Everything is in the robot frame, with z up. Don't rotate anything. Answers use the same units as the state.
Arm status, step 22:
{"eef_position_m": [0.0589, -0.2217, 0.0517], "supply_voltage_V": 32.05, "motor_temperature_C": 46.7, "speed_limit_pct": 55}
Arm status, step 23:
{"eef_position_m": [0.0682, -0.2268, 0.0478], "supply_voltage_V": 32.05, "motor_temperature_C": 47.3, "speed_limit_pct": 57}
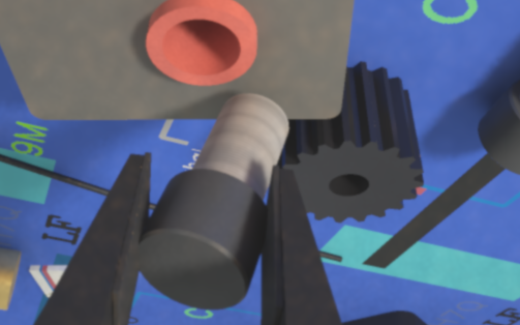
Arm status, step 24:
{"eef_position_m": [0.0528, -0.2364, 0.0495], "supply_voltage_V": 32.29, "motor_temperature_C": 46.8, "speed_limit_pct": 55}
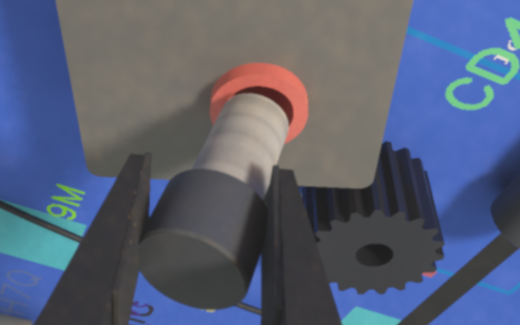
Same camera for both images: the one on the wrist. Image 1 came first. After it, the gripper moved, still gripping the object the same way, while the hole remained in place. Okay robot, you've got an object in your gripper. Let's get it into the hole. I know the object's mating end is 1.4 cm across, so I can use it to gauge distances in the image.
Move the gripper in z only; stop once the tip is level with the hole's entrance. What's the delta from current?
[0.0000, 0.0000, -0.0033]
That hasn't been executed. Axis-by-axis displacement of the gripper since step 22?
[-0.0061, -0.0147, -0.0022]
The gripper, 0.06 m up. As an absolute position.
[0.0528, -0.2364, 0.1095]
